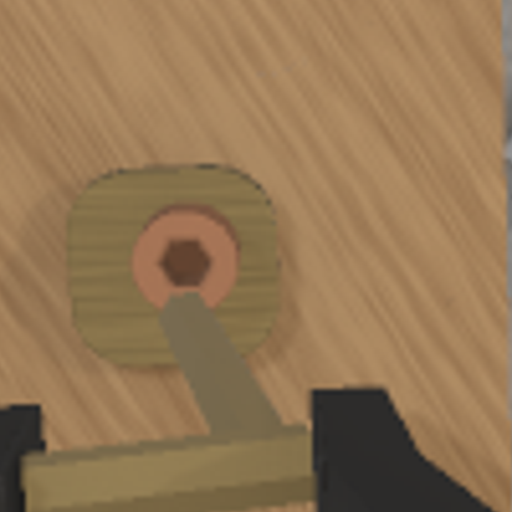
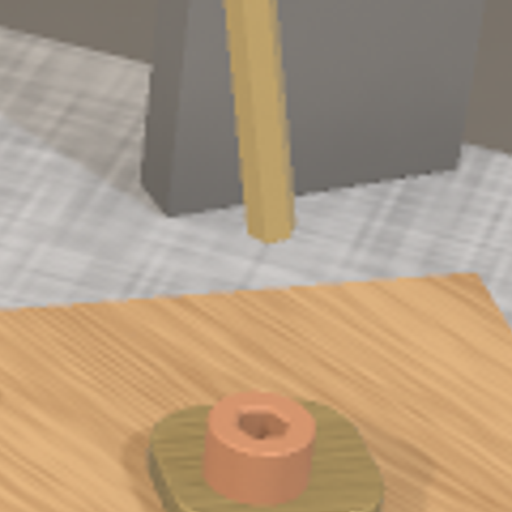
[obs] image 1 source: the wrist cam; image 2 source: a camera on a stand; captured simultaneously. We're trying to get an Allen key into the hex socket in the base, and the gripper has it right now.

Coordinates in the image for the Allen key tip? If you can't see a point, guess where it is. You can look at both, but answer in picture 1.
(185, 316)
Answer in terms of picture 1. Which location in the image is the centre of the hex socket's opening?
(184, 264)
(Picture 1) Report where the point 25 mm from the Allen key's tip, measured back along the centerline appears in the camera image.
(207, 356)
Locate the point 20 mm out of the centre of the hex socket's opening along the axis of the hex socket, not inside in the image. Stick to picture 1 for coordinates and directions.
(176, 290)
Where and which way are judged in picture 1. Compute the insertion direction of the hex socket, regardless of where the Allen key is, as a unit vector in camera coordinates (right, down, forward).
[-0.05, -0.20, 0.98]
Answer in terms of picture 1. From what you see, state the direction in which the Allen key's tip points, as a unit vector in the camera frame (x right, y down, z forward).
[-0.24, -0.18, 0.95]
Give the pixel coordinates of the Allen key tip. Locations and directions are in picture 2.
(272, 231)
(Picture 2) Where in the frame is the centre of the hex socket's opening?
(262, 421)
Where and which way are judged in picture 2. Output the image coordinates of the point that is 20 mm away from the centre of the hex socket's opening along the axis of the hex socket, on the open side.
(274, 328)
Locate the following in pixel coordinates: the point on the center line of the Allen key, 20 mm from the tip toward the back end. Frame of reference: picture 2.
(262, 134)
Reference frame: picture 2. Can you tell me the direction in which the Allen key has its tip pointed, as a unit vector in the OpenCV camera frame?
[0.05, 0.76, 0.65]
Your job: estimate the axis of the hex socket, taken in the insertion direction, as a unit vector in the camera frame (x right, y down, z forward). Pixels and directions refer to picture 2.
[-0.13, 0.80, 0.59]
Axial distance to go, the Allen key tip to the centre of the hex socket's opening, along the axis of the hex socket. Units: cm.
4.04 cm
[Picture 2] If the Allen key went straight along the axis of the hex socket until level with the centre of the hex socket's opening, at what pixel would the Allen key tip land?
(247, 424)
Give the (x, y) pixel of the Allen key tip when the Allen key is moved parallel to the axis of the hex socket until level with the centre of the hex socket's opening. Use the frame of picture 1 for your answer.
(200, 261)
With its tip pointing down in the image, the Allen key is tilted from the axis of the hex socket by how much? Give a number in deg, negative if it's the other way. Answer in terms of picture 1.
+1
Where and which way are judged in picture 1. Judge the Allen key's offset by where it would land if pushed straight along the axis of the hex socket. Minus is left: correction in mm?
-2.8 mm
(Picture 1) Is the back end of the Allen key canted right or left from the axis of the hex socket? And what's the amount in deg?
11 degrees right
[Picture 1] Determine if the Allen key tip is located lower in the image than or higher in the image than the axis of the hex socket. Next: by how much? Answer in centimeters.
0.07 cm higher
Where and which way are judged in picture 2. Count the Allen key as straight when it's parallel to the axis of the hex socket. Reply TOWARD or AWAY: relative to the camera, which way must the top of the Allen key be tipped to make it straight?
AWAY
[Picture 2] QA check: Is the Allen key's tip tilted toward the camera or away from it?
The tip is tilted 5° away from the camera.
